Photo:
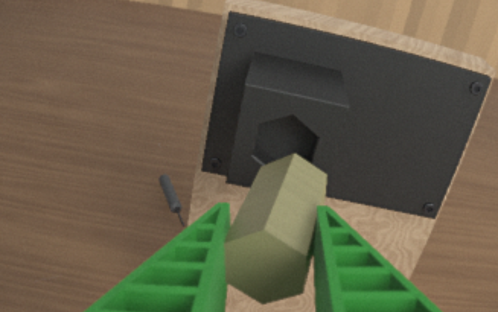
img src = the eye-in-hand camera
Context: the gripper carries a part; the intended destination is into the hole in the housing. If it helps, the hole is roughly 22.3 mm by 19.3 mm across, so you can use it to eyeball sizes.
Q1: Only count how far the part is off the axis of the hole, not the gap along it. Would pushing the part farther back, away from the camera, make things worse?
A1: Yes

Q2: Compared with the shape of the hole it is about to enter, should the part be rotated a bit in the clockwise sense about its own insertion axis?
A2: Yes

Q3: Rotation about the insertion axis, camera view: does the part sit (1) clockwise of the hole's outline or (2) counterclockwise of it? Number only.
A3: 2

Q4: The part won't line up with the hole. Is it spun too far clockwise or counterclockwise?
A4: It's spun 11° too far counterclockwise.

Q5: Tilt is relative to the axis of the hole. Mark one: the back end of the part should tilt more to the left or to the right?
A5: right

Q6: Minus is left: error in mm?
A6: 3.0 mm

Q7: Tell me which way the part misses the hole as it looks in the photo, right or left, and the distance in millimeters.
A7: Right, 3.0 millimeters
